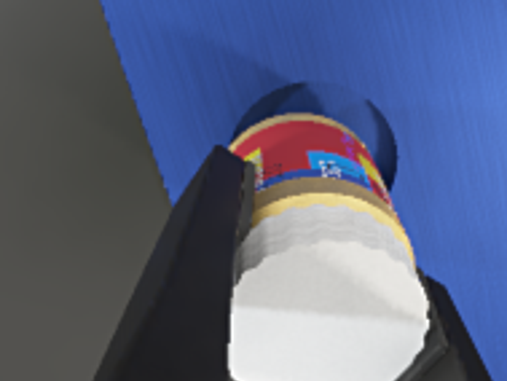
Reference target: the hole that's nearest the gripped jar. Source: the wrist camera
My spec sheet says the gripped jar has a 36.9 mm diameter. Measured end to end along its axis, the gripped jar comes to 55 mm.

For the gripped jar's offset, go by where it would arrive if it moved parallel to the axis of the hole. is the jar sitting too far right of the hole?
no
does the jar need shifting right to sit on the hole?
yes
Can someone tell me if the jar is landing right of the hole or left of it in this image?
It's landing left of it.
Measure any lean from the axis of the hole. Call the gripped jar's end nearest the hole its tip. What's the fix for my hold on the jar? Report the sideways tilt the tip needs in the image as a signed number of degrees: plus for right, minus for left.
4°
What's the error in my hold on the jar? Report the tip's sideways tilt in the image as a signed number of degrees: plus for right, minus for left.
-4°
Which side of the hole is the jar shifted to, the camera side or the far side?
The far side, 1 mm.
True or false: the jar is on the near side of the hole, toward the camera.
False
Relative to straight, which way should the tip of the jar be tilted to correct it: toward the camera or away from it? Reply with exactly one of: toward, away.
away
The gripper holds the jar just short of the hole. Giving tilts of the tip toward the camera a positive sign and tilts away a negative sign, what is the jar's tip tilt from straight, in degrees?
+3°
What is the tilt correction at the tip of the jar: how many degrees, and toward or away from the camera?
3° away from the camera
